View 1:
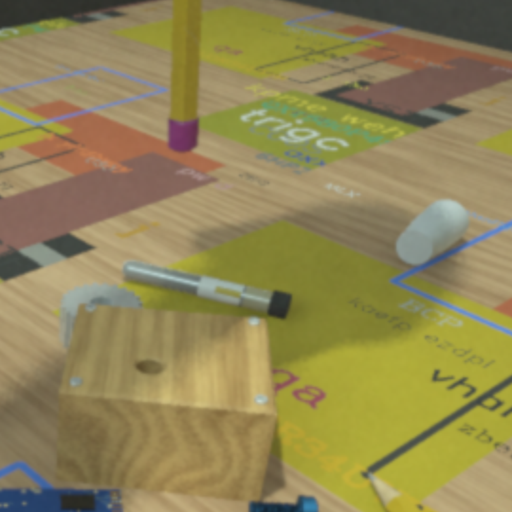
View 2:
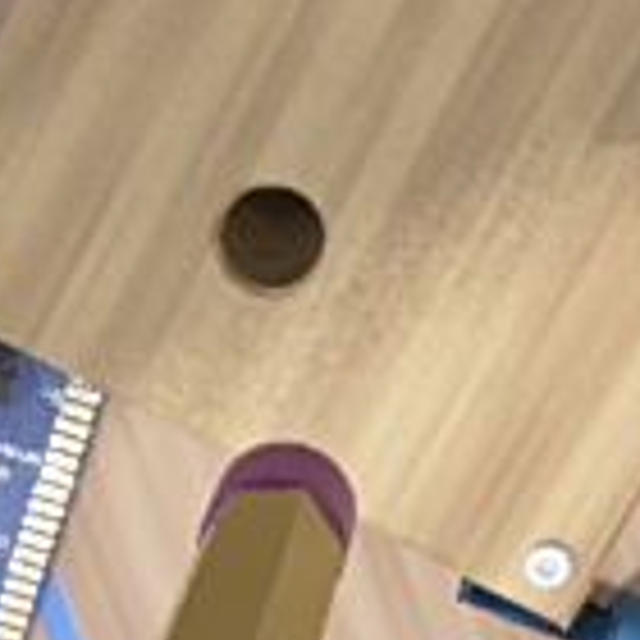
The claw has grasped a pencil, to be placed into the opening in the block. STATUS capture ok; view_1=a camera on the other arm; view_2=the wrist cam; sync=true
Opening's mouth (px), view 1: (150, 365)
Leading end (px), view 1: (182, 147)
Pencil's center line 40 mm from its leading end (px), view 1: (186, 18)
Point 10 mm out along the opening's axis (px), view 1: (152, 342)
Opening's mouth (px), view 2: (272, 238)
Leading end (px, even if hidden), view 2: (287, 505)
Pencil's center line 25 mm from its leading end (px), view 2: (243, 629)
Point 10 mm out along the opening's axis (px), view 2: (270, 260)
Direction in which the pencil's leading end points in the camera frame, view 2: [0.01, -0.31, 0.95]
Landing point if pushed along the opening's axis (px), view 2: (304, 247)
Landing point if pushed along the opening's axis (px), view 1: (158, 365)
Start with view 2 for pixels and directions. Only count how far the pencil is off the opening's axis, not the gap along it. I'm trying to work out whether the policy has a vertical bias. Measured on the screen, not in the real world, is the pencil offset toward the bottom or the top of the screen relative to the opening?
Bottom
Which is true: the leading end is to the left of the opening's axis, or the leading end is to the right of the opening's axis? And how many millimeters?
Right, 3.0 mm
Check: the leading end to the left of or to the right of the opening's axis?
Right
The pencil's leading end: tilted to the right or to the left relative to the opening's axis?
Right
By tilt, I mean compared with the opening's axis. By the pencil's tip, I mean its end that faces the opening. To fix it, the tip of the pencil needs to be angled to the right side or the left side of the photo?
It needs to be angled to the left side.
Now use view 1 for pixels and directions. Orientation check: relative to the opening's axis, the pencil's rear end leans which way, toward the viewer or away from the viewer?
Toward
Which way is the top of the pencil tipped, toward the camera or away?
toward
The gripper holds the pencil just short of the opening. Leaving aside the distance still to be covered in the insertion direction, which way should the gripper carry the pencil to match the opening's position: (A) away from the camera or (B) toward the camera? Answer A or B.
B
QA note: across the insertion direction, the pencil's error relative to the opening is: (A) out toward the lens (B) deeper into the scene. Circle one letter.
B
